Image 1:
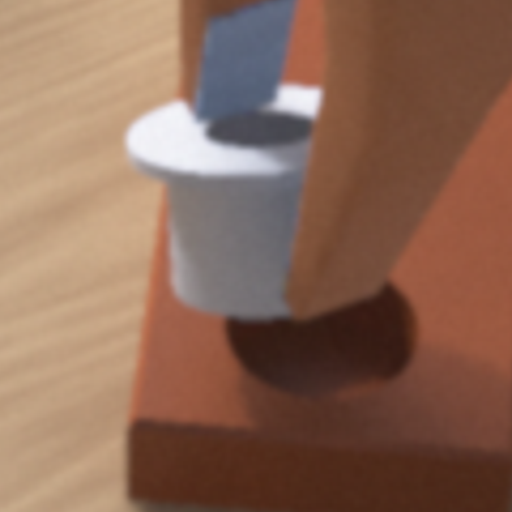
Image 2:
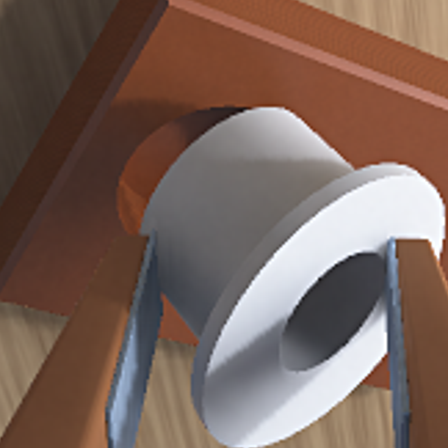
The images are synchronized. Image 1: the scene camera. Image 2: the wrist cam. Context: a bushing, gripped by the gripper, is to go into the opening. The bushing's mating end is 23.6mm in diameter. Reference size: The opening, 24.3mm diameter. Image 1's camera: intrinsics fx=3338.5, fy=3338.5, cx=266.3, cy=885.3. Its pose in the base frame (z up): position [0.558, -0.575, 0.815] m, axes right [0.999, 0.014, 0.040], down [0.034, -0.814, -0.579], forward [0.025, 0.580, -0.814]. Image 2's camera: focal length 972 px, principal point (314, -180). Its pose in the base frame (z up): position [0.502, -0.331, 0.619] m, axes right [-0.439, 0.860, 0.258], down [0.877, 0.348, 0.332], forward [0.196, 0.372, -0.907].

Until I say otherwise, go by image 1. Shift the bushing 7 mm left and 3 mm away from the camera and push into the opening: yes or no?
No. That move goes the wrong way. Swing the bushing's back end 7° right and 24° toward the camera, pivoting on its leading end. Move the bushing 7 mm right and 3 mm away from the camera. Then push it straight in.

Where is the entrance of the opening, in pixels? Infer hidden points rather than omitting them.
(322, 328)

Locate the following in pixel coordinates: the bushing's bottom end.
(271, 281)

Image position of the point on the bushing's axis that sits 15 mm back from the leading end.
(264, 161)

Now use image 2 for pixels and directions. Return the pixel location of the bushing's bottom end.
(228, 196)

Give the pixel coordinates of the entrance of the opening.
(213, 186)

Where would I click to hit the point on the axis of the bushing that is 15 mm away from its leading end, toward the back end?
(310, 285)

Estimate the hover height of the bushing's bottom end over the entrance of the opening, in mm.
11 mm

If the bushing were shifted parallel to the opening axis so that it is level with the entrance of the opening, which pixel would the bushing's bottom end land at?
(213, 139)

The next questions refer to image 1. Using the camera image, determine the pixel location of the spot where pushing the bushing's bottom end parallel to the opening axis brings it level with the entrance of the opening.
(268, 344)

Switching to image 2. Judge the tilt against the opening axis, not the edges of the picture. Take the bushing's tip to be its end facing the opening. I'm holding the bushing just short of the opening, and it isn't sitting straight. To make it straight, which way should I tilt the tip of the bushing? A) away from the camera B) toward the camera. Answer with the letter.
A

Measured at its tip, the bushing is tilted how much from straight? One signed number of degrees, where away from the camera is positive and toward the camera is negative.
-10°
